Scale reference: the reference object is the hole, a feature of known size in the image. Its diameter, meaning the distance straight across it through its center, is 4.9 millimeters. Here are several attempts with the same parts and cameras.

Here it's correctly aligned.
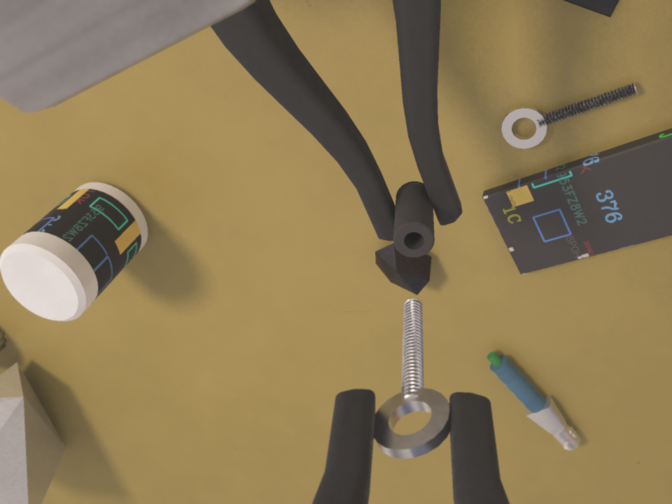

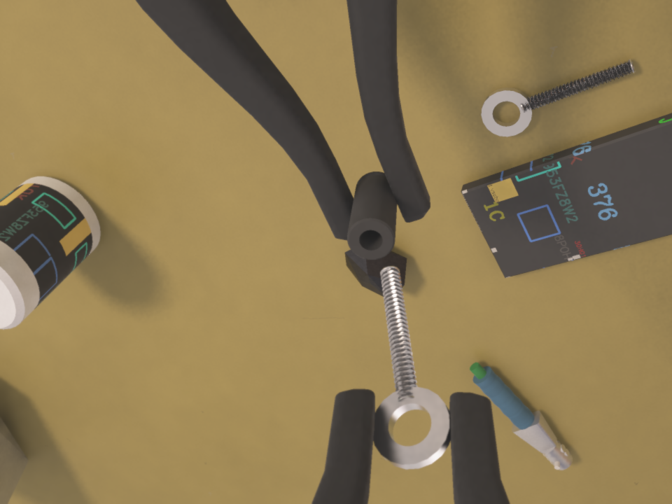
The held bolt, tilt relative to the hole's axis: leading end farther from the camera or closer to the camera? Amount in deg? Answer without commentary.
18° closer

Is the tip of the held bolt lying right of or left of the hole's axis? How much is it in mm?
4.4 mm right

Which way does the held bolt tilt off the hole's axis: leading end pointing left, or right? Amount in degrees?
10° left

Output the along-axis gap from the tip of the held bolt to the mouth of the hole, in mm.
6.2

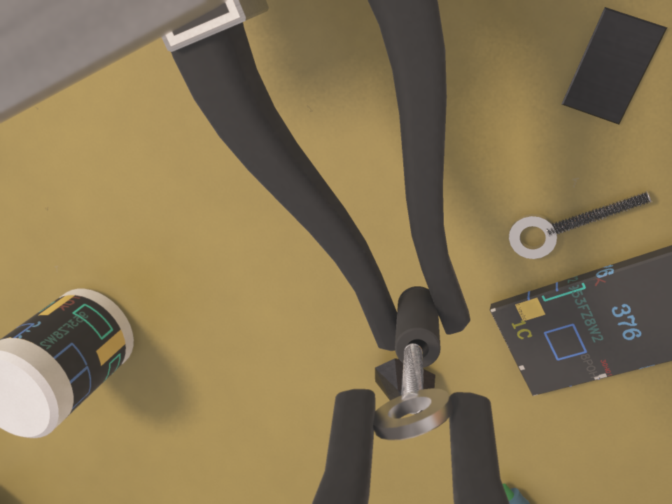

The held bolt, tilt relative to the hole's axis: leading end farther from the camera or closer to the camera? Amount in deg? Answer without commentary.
11° farther

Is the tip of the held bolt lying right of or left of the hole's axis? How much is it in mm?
0.9 mm left

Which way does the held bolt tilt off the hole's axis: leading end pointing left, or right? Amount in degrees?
0°

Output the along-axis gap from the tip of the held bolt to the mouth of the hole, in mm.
2.8

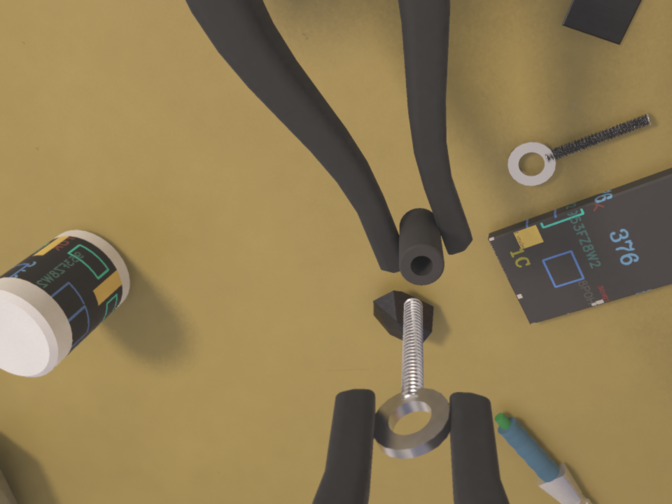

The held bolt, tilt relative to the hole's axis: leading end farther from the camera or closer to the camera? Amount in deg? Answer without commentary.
7° closer

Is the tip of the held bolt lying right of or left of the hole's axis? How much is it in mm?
2.1 mm left

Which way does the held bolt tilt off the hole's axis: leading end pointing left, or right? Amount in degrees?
1° right

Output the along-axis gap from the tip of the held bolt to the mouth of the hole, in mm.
9.5

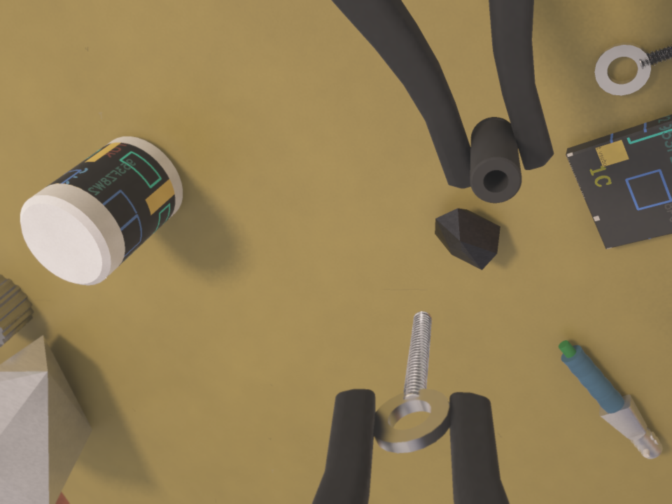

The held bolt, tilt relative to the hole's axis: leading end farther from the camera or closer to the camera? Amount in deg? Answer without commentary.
6° farther

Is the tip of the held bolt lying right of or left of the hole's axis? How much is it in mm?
13.4 mm left

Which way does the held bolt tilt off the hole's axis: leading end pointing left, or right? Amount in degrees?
0°

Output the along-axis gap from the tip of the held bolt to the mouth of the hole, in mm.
7.9

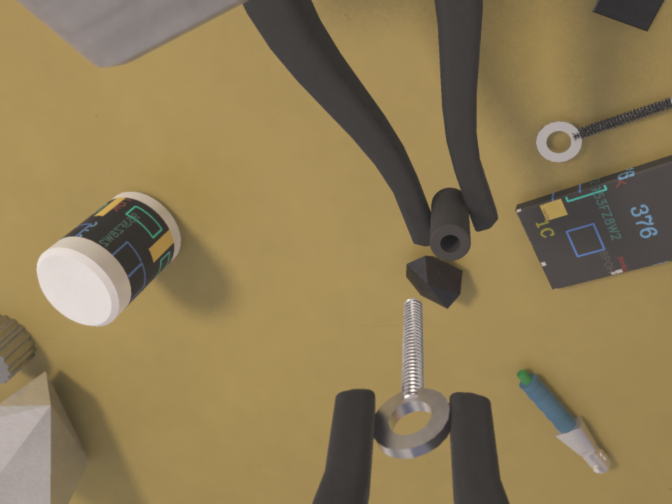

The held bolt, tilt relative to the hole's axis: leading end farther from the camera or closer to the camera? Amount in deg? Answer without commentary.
3° closer

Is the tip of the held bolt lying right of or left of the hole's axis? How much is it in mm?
7.7 mm left

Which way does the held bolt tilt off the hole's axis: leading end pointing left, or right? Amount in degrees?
2° left

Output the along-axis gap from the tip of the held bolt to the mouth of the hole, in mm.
28.4

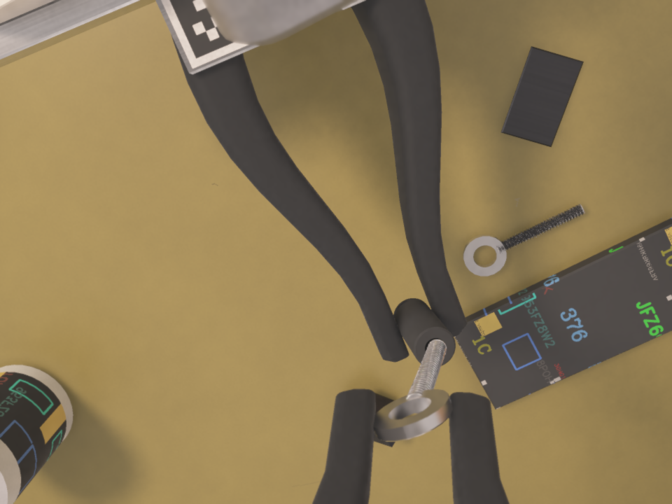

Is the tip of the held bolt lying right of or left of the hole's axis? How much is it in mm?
2.5 mm left

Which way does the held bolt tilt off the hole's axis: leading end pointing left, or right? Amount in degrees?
22° right

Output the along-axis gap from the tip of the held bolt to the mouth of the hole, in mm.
10.6

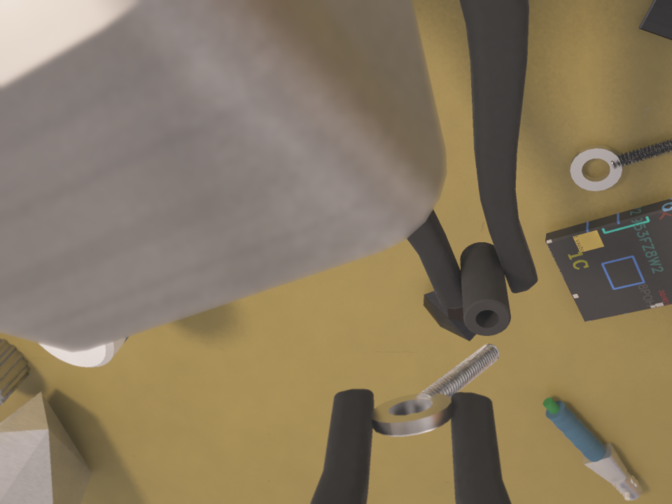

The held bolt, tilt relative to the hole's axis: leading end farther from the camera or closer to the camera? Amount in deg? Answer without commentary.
24° farther

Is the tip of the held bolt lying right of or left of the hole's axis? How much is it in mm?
0.0 mm

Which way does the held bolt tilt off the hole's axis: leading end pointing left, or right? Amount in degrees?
24° right

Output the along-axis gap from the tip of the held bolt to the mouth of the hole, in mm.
7.5
